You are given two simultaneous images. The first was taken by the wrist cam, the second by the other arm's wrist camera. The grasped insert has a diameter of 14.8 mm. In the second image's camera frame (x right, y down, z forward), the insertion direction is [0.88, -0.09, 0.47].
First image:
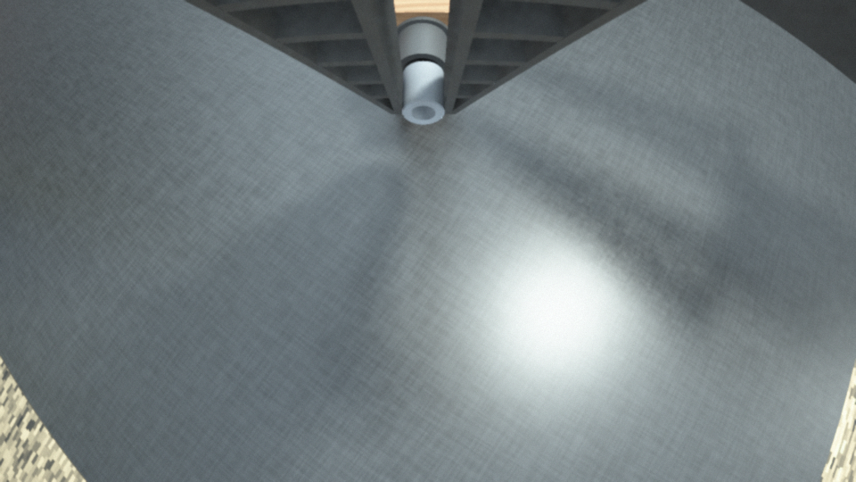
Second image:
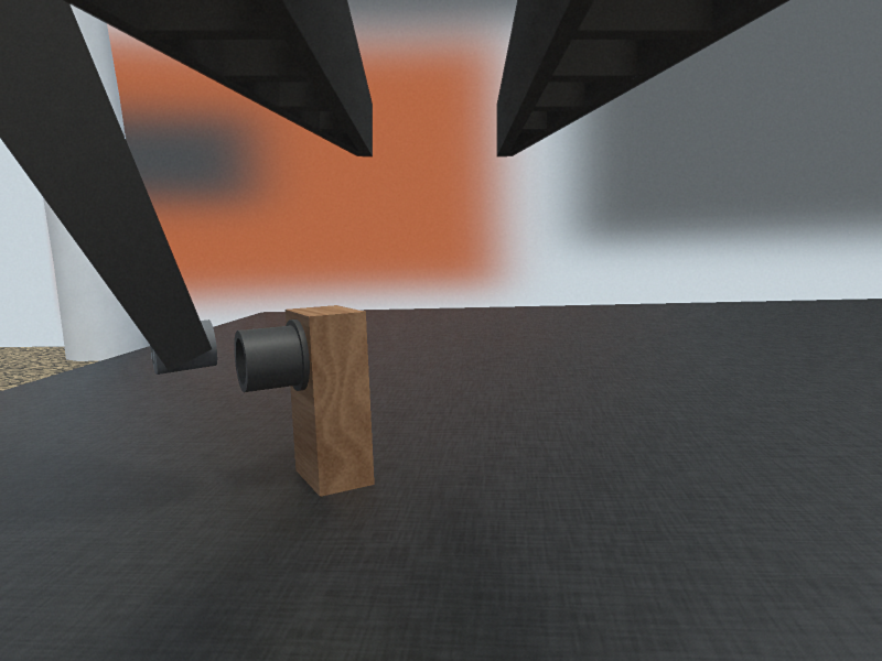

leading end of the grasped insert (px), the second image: [212, 342]
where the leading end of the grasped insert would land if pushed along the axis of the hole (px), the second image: [239, 339]
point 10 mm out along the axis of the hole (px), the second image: [208, 365]
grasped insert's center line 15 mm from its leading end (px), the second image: [161, 349]
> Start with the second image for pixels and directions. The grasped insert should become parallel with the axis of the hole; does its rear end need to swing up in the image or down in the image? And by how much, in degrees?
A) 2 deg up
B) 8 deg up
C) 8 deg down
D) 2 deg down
A
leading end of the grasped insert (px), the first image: [423, 74]
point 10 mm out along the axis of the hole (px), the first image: [421, 90]
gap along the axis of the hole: 8.3 mm
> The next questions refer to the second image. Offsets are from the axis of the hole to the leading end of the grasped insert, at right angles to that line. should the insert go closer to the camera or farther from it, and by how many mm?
farther from the camera, 1.8 mm
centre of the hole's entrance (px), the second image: [240, 361]
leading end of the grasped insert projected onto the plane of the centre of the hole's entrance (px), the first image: [423, 58]
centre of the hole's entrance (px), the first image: [422, 71]
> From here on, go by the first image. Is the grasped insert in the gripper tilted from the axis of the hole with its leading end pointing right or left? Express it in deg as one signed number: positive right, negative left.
0
